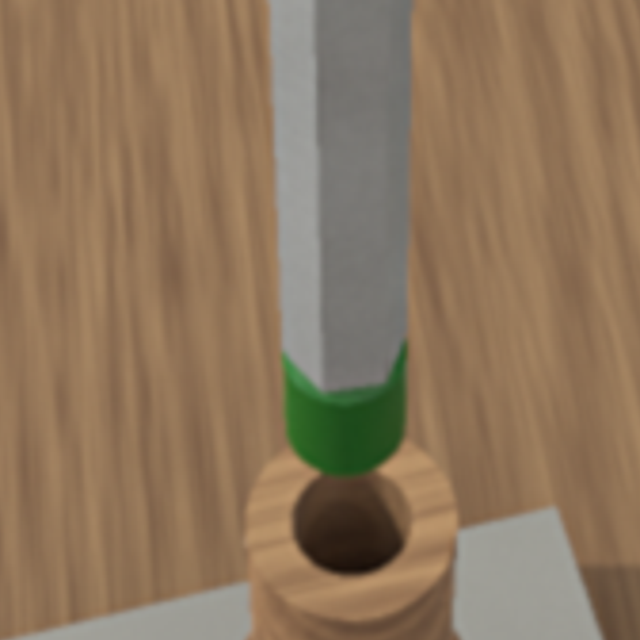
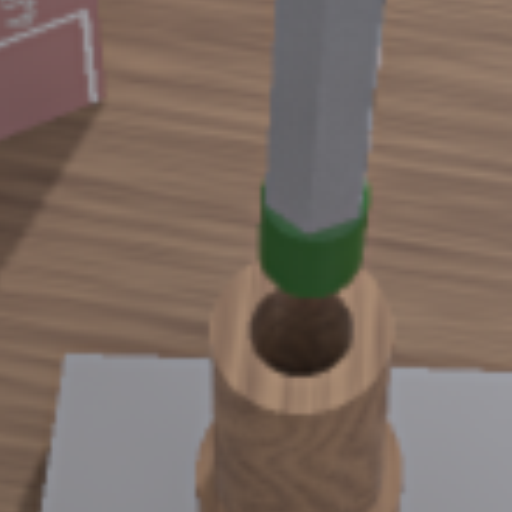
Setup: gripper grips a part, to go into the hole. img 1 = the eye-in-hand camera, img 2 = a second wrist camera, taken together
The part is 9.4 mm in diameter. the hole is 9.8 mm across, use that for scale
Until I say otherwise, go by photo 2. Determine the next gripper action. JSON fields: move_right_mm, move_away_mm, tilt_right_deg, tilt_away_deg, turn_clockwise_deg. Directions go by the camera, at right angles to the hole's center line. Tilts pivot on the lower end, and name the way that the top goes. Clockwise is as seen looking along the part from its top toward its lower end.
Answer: {"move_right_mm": -0.7, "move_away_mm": -0.2, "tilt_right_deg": -2, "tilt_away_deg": 0, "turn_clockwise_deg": 0}
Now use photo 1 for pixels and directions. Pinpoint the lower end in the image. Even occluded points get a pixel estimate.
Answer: (345, 430)
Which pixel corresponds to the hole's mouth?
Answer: (351, 520)
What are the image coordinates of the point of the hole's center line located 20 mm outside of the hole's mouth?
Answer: (350, 380)
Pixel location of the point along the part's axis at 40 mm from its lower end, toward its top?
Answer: (342, 84)
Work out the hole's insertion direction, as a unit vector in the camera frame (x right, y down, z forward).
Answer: [-0.01, 0.73, 0.68]
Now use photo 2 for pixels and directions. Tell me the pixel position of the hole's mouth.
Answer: (301, 329)
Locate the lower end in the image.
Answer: (310, 257)
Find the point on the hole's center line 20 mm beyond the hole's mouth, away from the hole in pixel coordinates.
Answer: (303, 211)
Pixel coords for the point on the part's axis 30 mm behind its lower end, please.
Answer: (326, 59)
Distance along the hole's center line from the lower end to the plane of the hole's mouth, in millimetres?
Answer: 12.2 mm
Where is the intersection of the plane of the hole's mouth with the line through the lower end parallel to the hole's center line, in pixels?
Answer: (309, 327)
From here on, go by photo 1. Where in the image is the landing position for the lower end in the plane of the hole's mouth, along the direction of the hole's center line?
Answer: (346, 513)
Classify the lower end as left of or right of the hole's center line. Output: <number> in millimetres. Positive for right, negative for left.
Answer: -0.4
